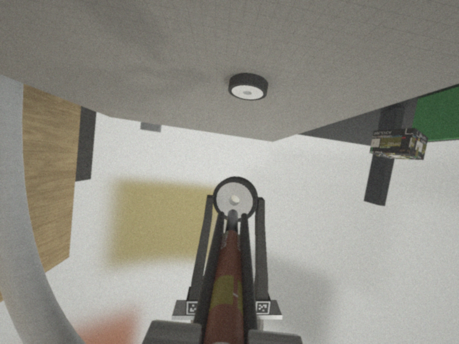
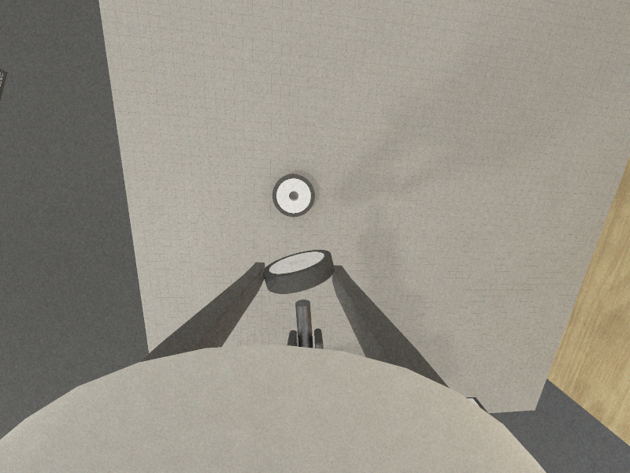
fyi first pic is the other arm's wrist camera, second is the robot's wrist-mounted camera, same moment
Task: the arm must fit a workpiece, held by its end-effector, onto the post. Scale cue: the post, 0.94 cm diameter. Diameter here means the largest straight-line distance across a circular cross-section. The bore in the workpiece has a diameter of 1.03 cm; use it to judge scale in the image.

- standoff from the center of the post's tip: 13.3 mm
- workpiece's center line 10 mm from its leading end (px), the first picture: [236, 197]
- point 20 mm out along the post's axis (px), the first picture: [233, 206]

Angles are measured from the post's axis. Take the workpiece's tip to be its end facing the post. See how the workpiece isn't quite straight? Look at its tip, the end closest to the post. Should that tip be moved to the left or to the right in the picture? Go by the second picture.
Left

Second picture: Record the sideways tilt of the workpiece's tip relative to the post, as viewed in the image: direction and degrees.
Right, 11°
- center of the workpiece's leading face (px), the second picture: [301, 277]
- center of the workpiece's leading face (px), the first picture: [234, 200]
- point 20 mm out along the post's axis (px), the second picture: [300, 272]
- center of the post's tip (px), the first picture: [232, 214]
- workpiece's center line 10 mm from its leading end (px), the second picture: [297, 263]

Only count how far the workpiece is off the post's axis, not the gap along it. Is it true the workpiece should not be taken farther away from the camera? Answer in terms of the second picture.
Yes

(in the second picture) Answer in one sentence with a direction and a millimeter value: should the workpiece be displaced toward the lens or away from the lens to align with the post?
It should be displaced 8.4 mm toward the lens.
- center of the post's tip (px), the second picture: [302, 302]
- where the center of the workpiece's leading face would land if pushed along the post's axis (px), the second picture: [302, 297]
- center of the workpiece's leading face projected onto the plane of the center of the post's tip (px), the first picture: [233, 205]
